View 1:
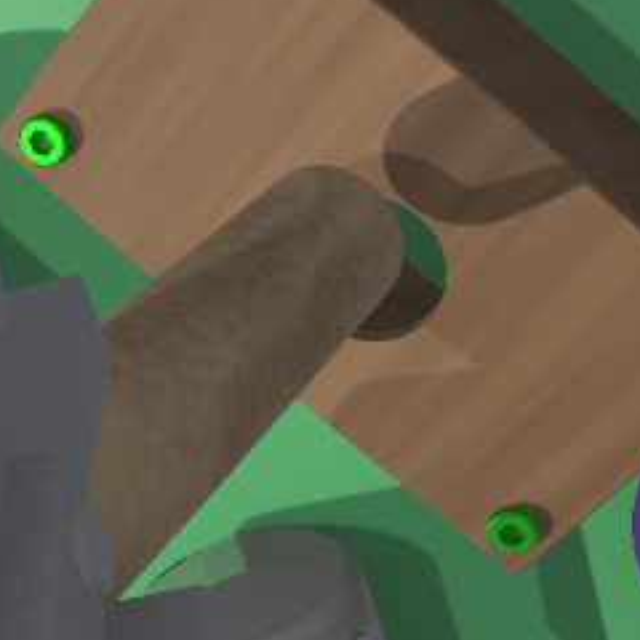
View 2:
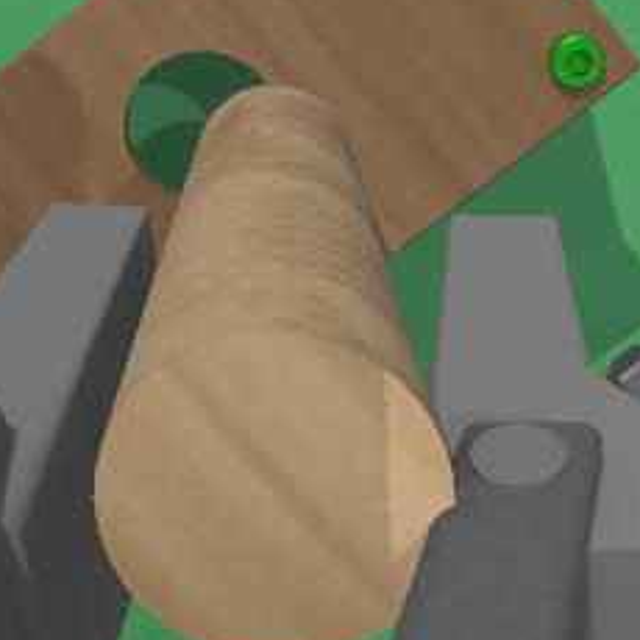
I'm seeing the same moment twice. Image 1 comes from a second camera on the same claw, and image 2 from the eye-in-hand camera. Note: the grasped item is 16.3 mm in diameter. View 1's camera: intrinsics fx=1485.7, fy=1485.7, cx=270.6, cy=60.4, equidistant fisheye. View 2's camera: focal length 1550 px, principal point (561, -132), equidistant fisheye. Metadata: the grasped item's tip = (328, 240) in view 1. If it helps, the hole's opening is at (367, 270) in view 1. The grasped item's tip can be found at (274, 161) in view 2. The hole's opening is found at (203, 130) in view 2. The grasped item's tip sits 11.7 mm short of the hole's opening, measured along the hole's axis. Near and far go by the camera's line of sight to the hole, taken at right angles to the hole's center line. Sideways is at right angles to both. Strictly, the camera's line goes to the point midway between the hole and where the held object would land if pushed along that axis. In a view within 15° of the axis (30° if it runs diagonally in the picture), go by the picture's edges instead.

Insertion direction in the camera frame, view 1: [0.26, -0.28, 0.92]

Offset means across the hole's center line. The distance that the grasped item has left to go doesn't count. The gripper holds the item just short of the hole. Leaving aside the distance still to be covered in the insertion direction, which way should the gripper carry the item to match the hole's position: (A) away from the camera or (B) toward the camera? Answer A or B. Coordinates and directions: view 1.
A
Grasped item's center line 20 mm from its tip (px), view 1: (251, 314)
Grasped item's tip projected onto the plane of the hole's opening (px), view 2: (280, 131)
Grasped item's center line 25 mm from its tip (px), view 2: (274, 208)
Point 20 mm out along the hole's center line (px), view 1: (327, 350)
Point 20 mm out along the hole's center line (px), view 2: (183, 184)

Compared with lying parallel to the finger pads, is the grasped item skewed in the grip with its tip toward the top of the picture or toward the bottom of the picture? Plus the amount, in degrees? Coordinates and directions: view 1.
10° down

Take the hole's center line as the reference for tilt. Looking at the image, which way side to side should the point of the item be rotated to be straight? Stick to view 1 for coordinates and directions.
Left

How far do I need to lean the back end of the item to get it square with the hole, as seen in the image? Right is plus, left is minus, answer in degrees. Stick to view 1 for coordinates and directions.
8°
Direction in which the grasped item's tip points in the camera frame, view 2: [-0.18, 0.02, 0.98]
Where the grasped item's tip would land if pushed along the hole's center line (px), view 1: (352, 199)

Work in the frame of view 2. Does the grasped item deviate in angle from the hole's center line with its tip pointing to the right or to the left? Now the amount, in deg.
1° left

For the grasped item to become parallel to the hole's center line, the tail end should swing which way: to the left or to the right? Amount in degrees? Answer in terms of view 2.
1° left
